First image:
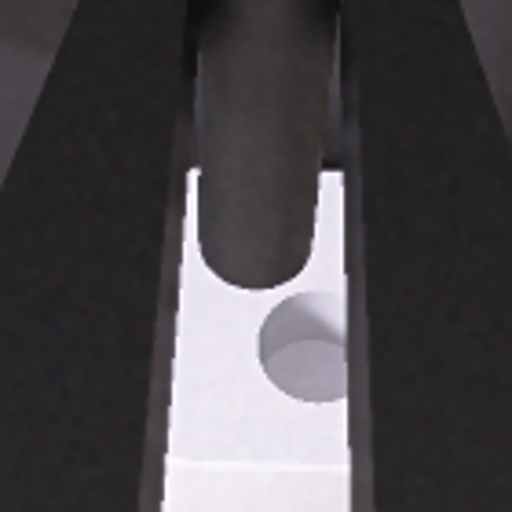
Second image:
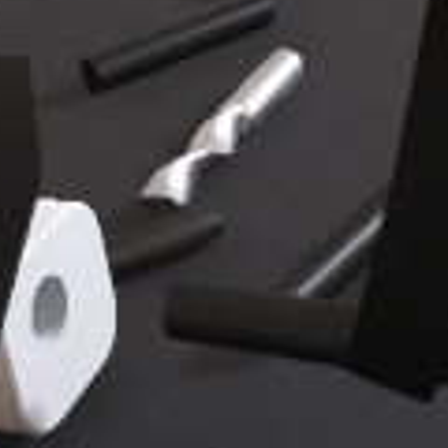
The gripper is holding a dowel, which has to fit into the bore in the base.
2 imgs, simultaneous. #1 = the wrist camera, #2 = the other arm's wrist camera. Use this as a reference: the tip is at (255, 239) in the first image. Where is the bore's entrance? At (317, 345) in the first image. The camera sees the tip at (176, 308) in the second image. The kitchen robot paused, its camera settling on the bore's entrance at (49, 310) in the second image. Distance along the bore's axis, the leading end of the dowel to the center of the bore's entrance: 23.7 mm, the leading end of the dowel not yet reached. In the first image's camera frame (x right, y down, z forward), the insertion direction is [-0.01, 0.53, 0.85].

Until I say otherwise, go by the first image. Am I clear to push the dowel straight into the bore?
No. Tilt the dowel's tail end 3° toward the camera, pivoting on its tip. Shift the dowel 0.008 m right and 0.002 m toward the camera. Then slide it straight in.
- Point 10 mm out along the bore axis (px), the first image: (321, 310)
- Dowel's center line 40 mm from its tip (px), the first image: (269, 9)
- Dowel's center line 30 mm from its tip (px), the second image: (321, 331)
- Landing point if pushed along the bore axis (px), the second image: (69, 297)
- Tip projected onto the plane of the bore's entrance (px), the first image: (254, 329)

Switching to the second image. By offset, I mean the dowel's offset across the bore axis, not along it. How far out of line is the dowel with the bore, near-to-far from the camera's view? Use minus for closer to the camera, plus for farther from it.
+7 mm
